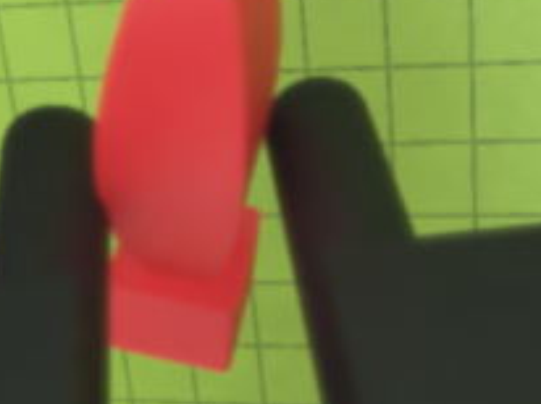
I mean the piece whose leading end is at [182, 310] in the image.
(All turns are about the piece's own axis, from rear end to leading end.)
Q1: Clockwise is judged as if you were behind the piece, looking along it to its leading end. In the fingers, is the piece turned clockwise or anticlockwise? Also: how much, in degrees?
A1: clockwise, 19°

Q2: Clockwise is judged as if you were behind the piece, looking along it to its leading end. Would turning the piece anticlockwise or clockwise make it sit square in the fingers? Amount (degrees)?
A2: anticlockwise, 19°

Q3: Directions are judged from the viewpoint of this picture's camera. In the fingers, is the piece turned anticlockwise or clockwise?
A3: clockwise

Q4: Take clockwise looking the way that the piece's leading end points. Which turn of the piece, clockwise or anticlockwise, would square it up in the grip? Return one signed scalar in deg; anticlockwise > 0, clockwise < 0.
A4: 19
